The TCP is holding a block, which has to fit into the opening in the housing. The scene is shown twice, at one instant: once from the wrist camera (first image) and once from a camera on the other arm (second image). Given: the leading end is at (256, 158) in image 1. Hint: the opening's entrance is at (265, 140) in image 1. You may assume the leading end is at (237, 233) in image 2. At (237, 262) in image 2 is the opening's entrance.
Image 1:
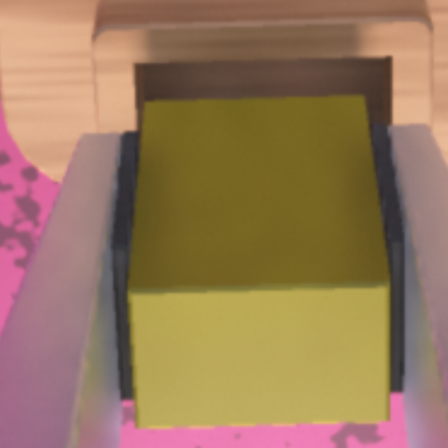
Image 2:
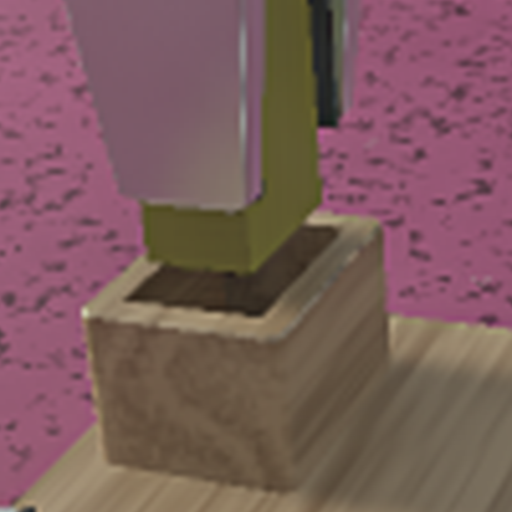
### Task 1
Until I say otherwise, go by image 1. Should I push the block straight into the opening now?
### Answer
Yes. It's lined up and straight, so guide it straight in.
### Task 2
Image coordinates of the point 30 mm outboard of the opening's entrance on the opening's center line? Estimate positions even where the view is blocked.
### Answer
(271, 319)
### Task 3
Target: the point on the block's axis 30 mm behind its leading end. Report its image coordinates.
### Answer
(260, 343)
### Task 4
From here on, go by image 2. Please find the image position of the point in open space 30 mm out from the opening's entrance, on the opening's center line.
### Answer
(213, 23)
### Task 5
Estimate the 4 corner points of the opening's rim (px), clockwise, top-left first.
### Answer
(121, 300), (215, 214), (345, 227), (261, 318)
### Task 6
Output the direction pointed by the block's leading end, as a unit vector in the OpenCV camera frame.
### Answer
[0.07, 0.90, 0.42]
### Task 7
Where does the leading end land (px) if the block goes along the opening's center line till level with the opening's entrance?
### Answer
(240, 259)
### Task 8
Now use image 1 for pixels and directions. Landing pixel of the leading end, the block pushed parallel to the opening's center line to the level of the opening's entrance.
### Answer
(255, 141)
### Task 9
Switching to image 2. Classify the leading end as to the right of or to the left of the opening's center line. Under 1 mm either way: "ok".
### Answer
ok
